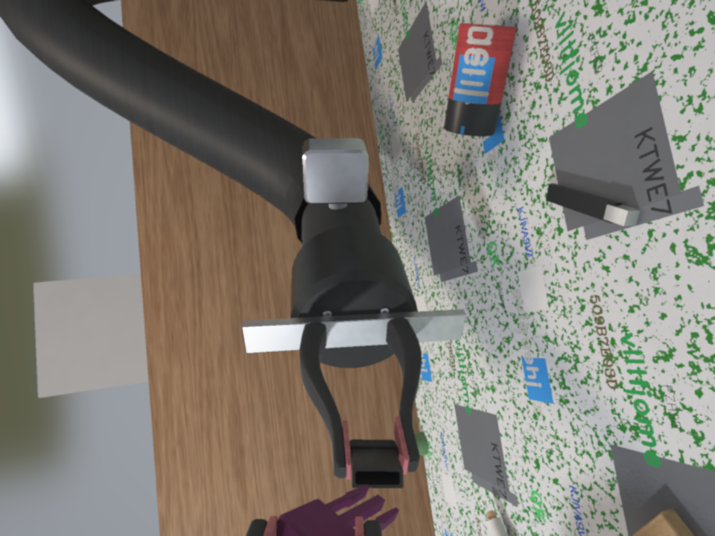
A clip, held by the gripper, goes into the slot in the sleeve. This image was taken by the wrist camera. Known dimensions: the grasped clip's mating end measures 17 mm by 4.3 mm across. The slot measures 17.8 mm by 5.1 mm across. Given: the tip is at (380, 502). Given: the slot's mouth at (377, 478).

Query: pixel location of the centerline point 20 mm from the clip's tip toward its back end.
(351, 518)

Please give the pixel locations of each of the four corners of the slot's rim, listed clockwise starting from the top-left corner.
(355, 471), (400, 471), (400, 485), (355, 484)

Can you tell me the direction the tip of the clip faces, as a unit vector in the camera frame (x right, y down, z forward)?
[0.51, 0.17, 0.84]

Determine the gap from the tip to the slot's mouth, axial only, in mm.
13

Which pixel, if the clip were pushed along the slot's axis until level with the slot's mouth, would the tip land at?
(378, 490)

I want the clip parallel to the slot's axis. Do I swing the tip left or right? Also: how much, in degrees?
31° left

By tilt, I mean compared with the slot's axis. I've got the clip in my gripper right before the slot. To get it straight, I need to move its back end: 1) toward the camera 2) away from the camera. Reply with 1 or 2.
2

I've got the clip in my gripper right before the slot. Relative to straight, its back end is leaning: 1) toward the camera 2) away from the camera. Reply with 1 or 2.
1

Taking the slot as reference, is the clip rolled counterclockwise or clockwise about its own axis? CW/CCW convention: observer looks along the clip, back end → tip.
Clockwise

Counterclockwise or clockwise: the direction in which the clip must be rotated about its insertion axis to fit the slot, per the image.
counterclockwise

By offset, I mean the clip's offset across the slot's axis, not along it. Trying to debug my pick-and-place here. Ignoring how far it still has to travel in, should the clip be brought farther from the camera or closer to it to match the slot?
Closer

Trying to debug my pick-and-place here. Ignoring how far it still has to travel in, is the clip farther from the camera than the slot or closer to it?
Farther
